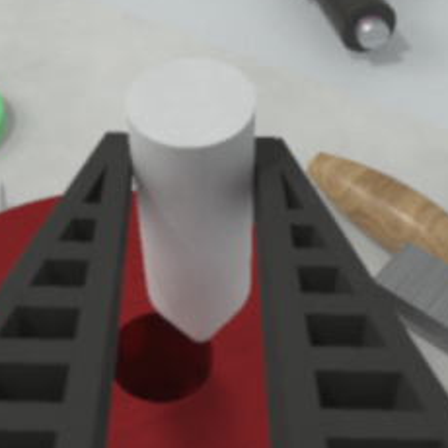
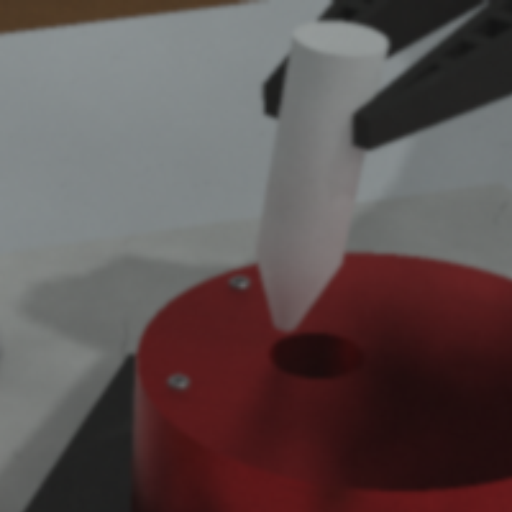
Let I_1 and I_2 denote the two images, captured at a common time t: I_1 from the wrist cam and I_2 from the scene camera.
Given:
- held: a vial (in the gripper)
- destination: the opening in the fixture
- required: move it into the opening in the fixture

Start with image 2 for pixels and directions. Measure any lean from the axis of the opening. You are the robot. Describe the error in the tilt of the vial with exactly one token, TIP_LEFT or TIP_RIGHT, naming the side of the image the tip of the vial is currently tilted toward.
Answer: TIP_LEFT

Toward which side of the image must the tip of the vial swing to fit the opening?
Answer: Right

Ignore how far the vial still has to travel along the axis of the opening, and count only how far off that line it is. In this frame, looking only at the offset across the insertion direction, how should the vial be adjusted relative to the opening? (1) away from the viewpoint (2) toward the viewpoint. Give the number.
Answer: 2

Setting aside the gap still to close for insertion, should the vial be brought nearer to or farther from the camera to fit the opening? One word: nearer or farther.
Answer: nearer

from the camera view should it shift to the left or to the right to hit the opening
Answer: to the right

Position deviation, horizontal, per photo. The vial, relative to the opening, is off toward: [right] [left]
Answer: Left
